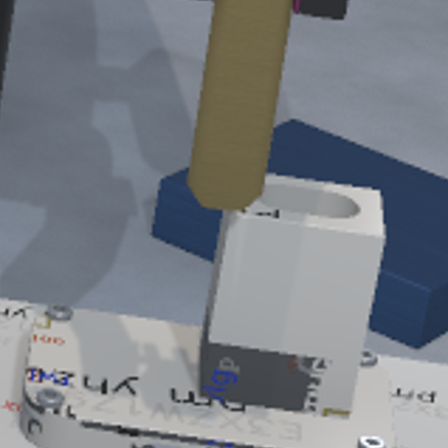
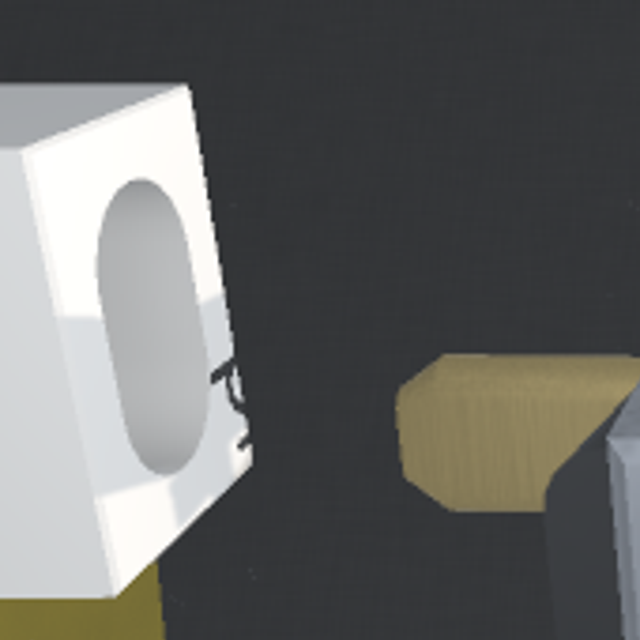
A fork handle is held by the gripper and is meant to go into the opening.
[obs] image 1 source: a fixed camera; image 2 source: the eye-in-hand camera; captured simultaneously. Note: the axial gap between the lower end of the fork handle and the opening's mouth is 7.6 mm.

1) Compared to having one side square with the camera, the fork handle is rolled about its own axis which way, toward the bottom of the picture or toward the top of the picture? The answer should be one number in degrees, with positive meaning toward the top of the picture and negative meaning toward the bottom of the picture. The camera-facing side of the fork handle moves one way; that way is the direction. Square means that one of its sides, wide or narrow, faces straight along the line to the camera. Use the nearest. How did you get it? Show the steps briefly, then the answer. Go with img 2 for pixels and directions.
Across its leading end, its midline runs from (401, 387) to (411, 477)
Square to the camera, that would run from (407, 384) to (405, 481)
So it's rolled about 23° toward the bottom of the picture
Answer: -23

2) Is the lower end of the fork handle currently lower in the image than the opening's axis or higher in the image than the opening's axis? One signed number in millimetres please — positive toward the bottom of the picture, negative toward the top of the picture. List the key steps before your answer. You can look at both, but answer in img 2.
Leading end at (406, 432), opening at (157, 329)
Gap along the axis ≈ 7.6 mm
Pushed straight in, it lands at (324, 433)
Its miss has a component of 103.4 px toward the bottom of the picture
Scale that way ≈ 11.91 px/mm
Offset = 103.4 / 11.91 = 8.7 mm
Answer: 8.7

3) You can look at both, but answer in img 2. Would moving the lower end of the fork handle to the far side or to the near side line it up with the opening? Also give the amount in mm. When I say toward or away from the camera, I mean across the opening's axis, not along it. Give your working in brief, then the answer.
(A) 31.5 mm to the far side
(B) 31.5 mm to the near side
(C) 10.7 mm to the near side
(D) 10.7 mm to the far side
Img 2: leading end at (406, 432), opening at (157, 329)
Img 1: leading end at (222, 205), opening at (307, 201)
Let g be the gap along the axis, d the offset away from img 2's camera, and s the offset downward in img 2
s ≈ 8.7 mm
In img 2 it looks 20.6 mm out along the axis: 0.9 g + 0.44 d - 0.02 s = 20.6
In img 1 it looks -4.0 mm out along the axis: 0.92 g - 0.38 d + 0.1 s = -4.0
Solving: g = 7.7 mm, d = 31.5 mm
Answer: B

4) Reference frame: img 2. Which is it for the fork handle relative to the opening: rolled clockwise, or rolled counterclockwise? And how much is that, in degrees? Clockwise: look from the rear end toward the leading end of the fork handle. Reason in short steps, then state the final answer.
Across its leading end, its midline runs from (401, 387) to (411, 477)
Matched to the opening, that would run from (401, 387) to (411, 477)
So it's rolled about 0°
Answer: 0°

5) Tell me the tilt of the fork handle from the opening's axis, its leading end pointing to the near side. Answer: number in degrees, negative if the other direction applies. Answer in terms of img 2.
0
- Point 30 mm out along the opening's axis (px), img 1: (332, 68)
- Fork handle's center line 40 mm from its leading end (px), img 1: (251, 19)
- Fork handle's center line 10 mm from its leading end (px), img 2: (513, 434)
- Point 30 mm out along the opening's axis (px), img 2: (562, 327)
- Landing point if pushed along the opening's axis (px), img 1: (216, 240)

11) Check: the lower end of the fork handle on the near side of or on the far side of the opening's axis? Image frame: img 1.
Near side

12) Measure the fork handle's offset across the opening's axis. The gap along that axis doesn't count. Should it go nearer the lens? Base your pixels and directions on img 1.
No
